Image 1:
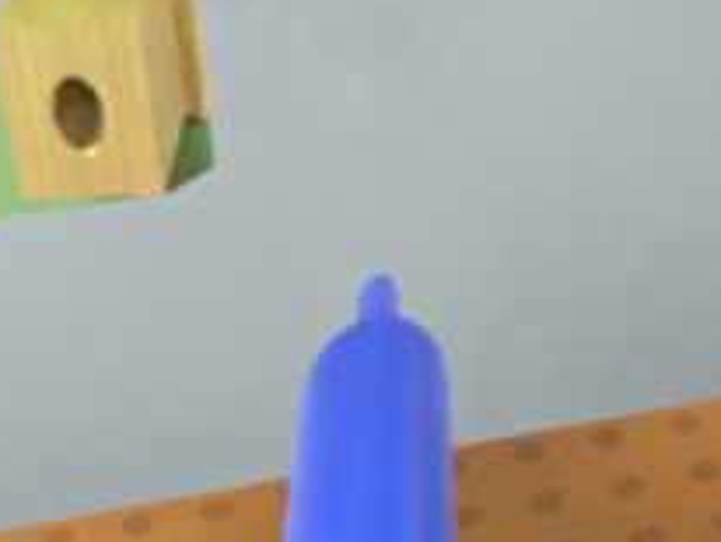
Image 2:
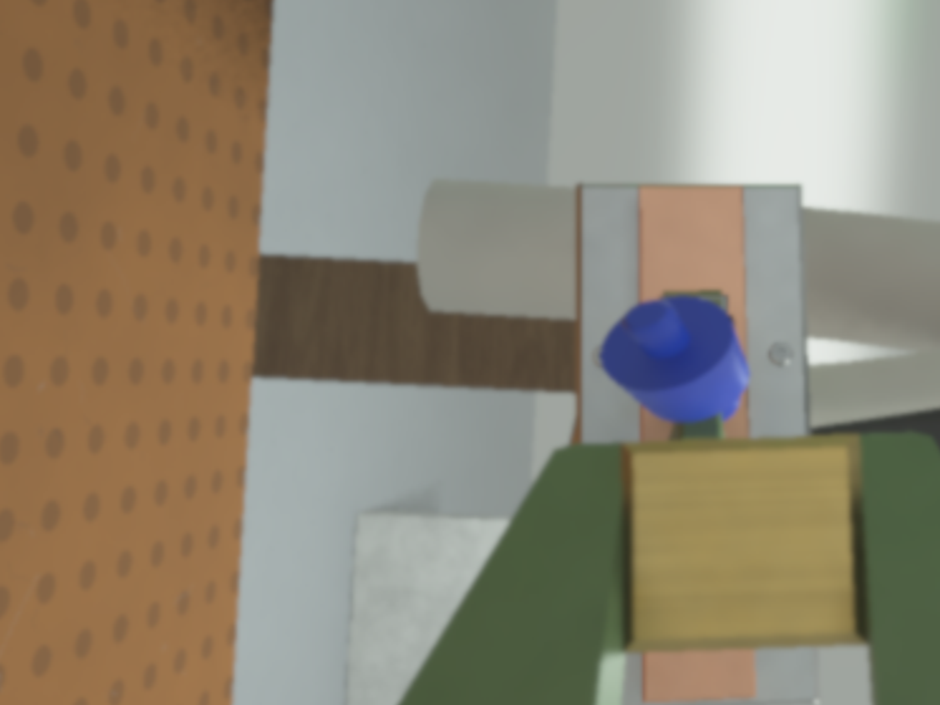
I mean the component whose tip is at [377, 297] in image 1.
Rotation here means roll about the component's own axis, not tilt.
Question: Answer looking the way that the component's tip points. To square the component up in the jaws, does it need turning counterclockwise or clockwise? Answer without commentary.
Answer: counterclockwise

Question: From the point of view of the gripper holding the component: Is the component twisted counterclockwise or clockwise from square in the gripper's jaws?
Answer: clockwise

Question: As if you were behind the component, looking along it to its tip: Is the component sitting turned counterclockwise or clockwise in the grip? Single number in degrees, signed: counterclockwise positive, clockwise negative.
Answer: -16
